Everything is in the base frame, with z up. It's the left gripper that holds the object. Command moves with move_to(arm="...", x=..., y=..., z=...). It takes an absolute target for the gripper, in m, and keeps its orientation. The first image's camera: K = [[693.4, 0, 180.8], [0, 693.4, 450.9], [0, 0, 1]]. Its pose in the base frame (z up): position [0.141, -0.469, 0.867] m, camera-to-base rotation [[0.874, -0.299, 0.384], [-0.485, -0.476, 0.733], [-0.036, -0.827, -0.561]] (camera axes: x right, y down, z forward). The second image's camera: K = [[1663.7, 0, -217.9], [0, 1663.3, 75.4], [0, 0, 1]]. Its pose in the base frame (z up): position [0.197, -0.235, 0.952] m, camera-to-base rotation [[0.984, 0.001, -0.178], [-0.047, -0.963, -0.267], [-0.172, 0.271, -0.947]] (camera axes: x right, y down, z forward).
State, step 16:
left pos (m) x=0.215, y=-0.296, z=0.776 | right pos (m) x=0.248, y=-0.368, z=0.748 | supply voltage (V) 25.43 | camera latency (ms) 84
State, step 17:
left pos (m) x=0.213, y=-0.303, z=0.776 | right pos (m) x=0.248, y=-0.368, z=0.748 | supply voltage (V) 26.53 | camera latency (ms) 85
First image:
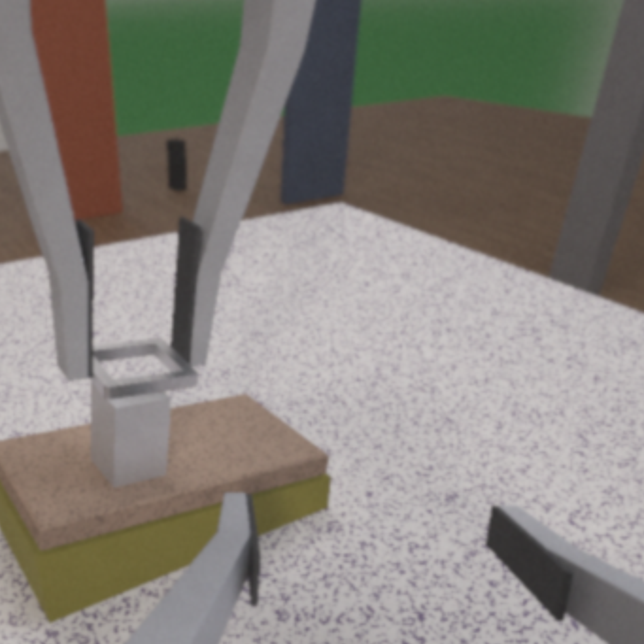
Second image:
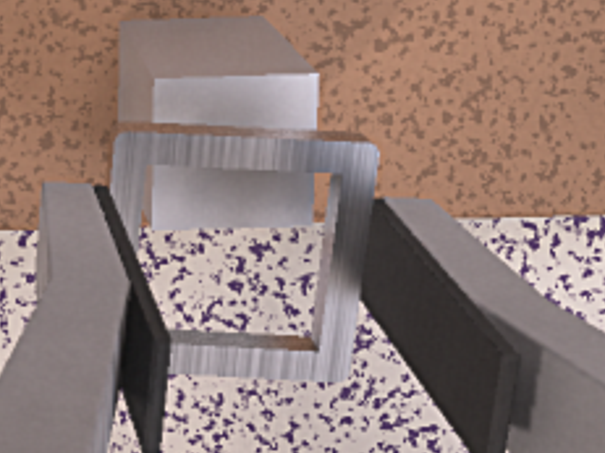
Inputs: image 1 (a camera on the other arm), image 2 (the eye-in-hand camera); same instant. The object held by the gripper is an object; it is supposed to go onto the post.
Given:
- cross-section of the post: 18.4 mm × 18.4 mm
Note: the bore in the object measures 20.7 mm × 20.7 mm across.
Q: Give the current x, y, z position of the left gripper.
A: x=0.213, y=-0.303, z=0.776
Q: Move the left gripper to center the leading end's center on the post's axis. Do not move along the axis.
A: move_to(arm="left", x=0.216, y=-0.295, z=0.776)
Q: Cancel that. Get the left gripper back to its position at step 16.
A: move_to(arm="left", x=0.215, y=-0.296, z=0.776)
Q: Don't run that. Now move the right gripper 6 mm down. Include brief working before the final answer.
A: Now at x=0.248, y=-0.368, z=0.748
Move by x=0.000, y=0.000, z=-0.006
x: 0.248 + 0.000 = 0.248
y: -0.368 + 0.000 = -0.368
z: 0.748 - 0.006 = 0.742
Answer: move_to(arm="right", x=0.248, y=-0.368, z=0.742)
